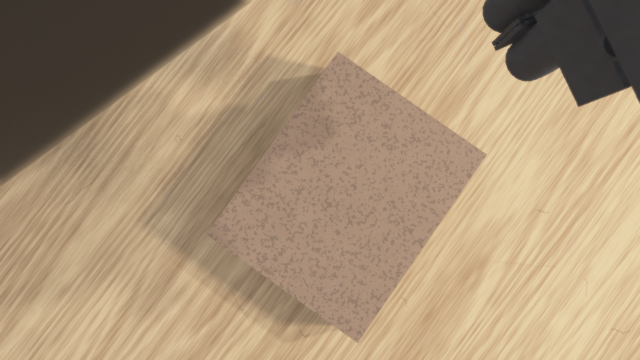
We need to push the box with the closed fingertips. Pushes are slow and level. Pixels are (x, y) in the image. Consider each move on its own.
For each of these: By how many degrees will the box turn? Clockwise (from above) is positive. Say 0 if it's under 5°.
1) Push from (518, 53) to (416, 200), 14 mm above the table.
26
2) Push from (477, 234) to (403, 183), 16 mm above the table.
-22
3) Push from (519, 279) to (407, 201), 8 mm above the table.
-15
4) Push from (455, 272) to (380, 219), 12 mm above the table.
0
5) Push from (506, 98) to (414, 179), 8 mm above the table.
16
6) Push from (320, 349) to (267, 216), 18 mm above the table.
24
